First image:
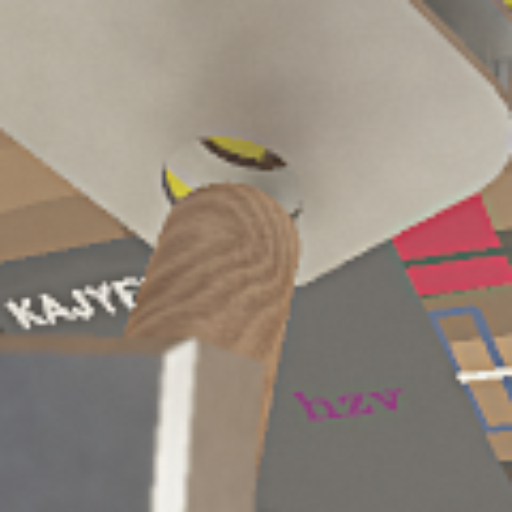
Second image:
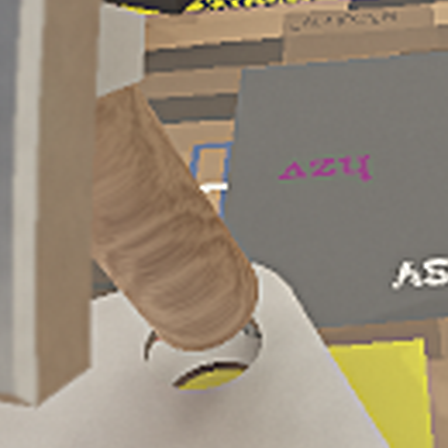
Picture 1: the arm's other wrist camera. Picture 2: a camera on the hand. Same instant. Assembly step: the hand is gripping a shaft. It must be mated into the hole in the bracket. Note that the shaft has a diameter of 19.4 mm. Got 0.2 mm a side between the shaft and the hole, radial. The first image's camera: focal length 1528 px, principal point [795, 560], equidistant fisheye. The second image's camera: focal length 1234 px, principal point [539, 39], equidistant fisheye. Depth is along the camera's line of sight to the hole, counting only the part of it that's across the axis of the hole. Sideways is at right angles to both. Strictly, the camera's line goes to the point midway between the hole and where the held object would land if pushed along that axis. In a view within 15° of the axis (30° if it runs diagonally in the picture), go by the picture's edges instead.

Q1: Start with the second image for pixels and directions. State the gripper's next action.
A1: Swing the shaft's back end 14° to the right and 12° further from the camera, pivoting on its tip. Move the shaft 2.1 mm to the left and 4.3 mm nearer to the camera. Then guide it straight in.
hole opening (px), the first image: [231, 190]
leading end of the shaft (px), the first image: [230, 246]
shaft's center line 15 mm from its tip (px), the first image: [213, 304]
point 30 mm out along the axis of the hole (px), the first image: [181, 363]
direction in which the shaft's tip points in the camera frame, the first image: [-0.16, -0.66, 0.74]
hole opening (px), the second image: [202, 345]
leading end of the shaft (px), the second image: [203, 299]
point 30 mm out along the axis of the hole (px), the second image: [165, 202]
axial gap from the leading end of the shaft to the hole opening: 5.9 mm
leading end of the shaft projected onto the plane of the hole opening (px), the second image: [210, 324]
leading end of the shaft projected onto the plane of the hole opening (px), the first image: [239, 215]
